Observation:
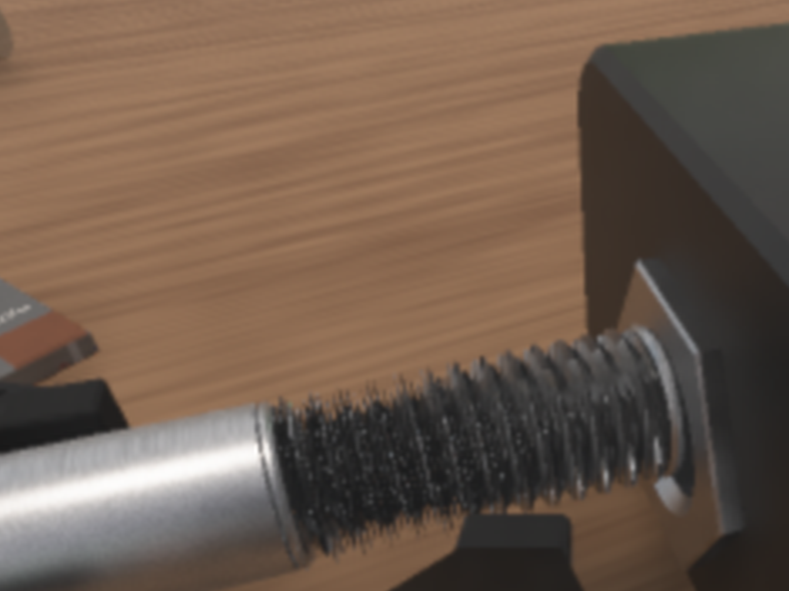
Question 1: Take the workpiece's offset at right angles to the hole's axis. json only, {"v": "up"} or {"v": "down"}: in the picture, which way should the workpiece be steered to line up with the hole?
{"v": "down"}

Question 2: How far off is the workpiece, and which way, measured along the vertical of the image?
3 mm toward the top

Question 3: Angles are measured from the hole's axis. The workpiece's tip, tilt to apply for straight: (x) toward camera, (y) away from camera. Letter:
x

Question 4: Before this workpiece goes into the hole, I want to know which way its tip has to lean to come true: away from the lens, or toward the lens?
Toward the lens

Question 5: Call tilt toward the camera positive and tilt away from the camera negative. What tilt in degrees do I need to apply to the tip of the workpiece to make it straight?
+2°
